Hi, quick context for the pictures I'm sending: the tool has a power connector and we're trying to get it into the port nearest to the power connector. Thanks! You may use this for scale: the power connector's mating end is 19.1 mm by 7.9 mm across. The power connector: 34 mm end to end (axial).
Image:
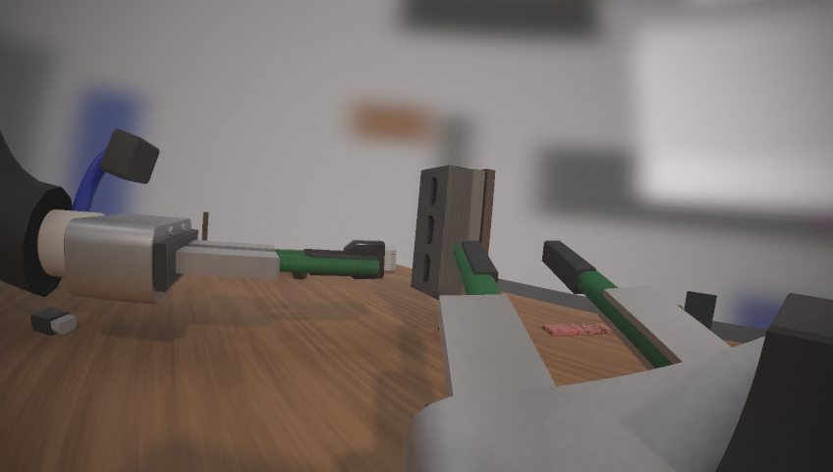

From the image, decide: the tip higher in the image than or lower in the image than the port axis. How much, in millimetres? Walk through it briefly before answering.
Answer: Tip at (393, 259), port at (426, 268)
Gap along the axis ≈ 23.0 mm
Pushed straight in, it lands at (424, 260)
Its miss has a component of 8.2 px toward the top of the picture
Scale that way ≈ 1.44 px/mm
Offset = 8.2 / 1.44 = 5.7 mm
So: 5.7 mm higher

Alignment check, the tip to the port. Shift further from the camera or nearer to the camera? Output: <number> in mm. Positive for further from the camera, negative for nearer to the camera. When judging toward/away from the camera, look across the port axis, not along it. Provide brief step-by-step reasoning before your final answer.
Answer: Tip at (393, 259), port at (426, 268)
Gap along the axis ≈ 23.0 mm
Pushed straight in, it lands at (424, 260)
Its miss has a component of 2.7 px further from the camera
Scale that way ≈ 0.7 px/mm
Offset = 2.7 / 0.7 = 3.9 mm
So: -3.9

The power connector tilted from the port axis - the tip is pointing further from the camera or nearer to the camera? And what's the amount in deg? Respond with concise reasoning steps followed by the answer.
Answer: Tip at (393, 259)
10 mm back along its center line: (379, 259)
If it were straight, that would be at (379, 258)
The difference has a component of 0.0 px further from the camera
At about 0.55 px/mm, that's 0.0 / 0.55 = 0.0 mm
Its back end leans asin(0.0 / 10) = 0° that way
So: 0 degrees
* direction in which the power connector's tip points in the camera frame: [0.89, 0.03, 0.45]
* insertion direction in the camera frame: [0.89, 0.07, 0.46]
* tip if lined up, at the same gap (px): (396, 268)
